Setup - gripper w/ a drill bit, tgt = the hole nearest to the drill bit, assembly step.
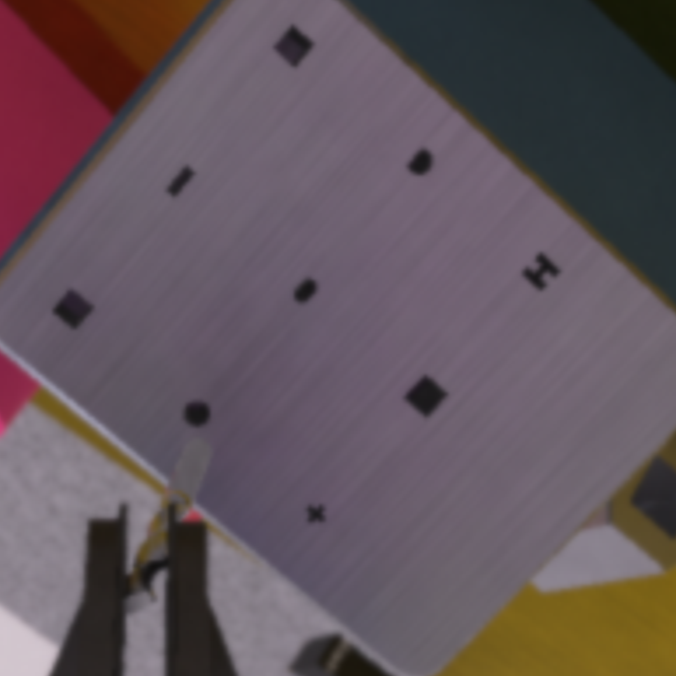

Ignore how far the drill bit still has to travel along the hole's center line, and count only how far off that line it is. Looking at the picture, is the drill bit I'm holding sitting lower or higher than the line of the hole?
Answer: higher
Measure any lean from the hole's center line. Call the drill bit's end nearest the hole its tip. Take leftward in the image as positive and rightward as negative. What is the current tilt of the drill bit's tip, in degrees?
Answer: -8°
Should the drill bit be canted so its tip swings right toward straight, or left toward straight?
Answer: Left
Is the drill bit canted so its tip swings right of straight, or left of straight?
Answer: Right
